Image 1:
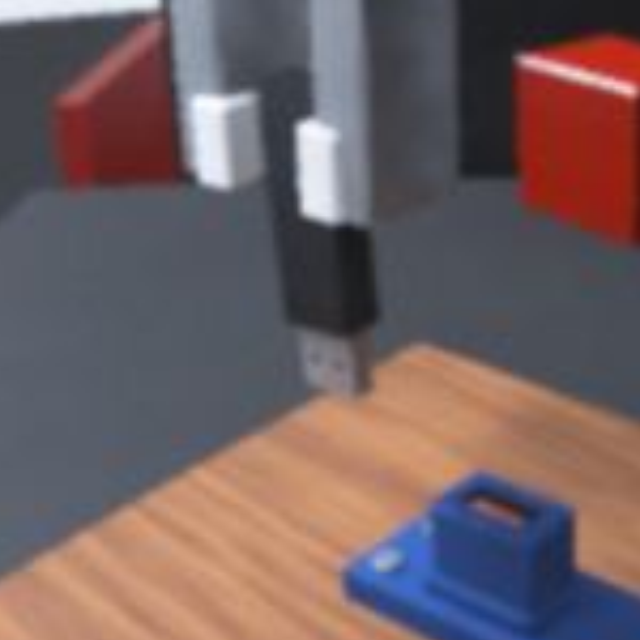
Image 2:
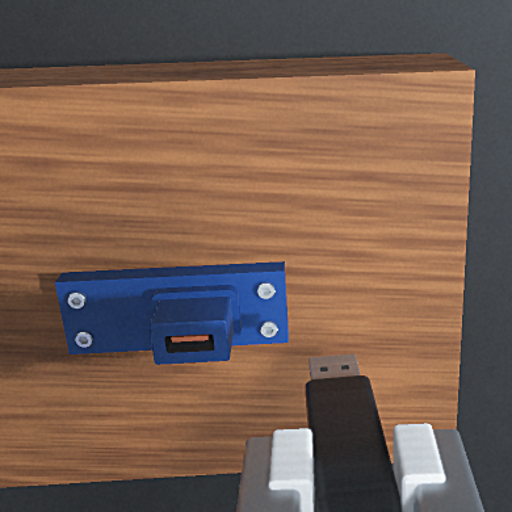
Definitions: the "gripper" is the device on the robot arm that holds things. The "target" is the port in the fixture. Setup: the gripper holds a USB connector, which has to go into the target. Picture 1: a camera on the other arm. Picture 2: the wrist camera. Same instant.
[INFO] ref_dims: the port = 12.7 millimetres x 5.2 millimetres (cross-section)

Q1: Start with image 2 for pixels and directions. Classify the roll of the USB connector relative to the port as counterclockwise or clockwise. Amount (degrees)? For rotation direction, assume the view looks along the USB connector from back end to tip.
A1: 0 degrees

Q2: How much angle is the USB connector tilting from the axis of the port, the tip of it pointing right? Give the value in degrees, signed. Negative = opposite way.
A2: -3

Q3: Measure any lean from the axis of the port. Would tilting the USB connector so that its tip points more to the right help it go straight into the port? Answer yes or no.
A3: yes
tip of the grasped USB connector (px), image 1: (340, 387)
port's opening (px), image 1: (502, 505)
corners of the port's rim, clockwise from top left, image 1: (459, 499), (481, 485), (545, 512), (523, 527)
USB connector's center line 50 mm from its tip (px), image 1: (306, 98)
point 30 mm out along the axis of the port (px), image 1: (496, 330)
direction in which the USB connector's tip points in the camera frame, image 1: [0.05, 0.83, 0.56]
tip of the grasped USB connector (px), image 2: (332, 362)
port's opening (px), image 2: (189, 343)
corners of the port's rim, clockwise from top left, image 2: (164, 336), (213, 333), (214, 350), (166, 353)
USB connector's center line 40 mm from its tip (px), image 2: (353, 481)
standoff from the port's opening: 7.5 mm
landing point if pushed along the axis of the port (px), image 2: (330, 345)
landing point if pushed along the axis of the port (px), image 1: (344, 426)

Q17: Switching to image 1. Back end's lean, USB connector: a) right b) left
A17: b

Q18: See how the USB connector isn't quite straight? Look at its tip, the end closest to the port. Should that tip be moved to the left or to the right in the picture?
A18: Left

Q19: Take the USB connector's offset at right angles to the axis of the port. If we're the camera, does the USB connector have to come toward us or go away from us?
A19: toward us

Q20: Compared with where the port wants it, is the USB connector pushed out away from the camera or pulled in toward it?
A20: Pushed out
